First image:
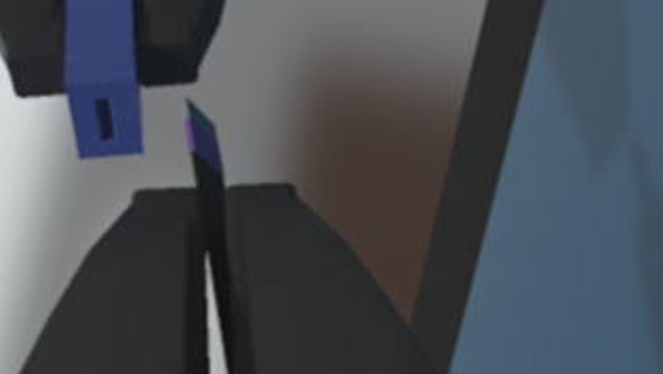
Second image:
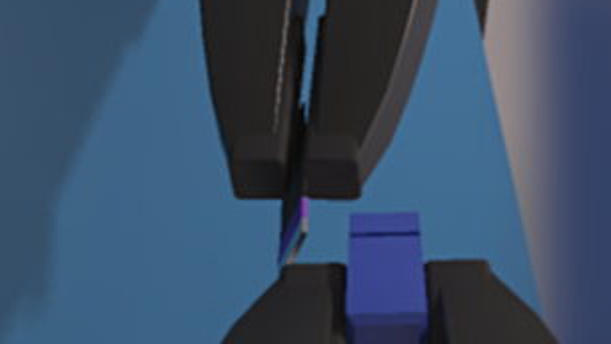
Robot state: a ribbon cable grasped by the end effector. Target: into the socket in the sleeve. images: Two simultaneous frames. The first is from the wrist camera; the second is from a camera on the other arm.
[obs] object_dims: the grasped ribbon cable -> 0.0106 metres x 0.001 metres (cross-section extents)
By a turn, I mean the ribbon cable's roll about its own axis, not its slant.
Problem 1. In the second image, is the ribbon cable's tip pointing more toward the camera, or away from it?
Toward

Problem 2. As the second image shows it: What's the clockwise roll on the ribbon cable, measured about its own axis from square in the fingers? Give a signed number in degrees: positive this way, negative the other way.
+26

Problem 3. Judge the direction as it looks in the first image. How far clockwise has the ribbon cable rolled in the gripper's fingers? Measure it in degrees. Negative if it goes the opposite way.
-26

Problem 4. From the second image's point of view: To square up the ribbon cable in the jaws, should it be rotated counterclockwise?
Yes
